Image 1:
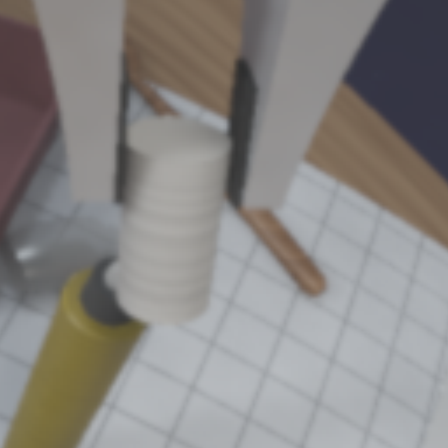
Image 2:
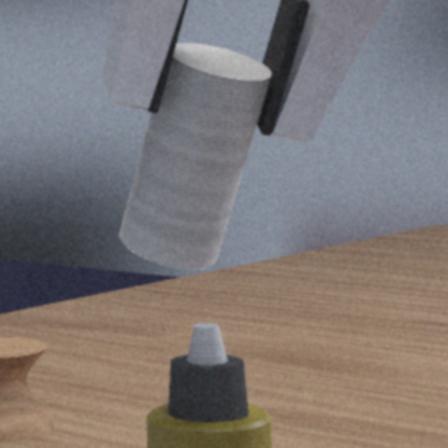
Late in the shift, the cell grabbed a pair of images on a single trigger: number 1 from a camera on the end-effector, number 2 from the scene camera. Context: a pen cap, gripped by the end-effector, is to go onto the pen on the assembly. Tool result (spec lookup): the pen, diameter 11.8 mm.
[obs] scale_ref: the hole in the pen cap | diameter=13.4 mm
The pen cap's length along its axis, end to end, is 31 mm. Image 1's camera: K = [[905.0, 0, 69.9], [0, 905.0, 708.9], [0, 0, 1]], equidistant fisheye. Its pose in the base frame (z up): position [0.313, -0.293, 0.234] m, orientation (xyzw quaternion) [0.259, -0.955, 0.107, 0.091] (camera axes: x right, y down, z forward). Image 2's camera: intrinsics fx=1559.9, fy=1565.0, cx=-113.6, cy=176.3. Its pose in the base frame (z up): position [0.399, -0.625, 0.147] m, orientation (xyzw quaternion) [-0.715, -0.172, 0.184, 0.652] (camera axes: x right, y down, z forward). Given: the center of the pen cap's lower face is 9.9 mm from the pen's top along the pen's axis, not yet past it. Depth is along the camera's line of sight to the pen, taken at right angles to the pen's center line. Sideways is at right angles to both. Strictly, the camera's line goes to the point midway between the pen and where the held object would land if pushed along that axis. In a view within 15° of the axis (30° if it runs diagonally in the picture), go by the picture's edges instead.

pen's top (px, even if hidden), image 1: [127, 263]
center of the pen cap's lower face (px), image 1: [163, 298]
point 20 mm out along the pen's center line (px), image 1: [162, 195]
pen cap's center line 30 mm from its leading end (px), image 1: [177, 142]
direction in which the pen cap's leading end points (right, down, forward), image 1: [0.00, 0.45, 0.89]
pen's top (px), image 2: [206, 325]
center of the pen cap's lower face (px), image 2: [167, 247]
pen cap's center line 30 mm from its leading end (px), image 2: [218, 66]
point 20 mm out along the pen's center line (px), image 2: [203, 189]
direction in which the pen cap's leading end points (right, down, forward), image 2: [-0.18, 0.91, 0.37]
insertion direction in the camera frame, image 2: [0.04, 1.00, 0.08]
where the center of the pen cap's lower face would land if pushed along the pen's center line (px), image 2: [169, 310]
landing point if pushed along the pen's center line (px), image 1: [145, 328]
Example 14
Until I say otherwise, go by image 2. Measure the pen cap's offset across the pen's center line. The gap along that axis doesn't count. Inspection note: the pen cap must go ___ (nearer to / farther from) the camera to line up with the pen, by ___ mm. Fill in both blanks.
Nearer to, 13.4 mm
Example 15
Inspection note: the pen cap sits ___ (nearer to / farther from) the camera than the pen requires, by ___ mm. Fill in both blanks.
Farther from, 13.4 mm
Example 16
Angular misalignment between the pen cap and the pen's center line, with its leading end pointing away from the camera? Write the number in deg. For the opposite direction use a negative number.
15.2
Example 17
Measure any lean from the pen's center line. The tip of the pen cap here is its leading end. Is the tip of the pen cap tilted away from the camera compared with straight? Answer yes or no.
yes
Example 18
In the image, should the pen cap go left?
No
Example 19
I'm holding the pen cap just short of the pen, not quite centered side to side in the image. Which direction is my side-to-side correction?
Rightward.
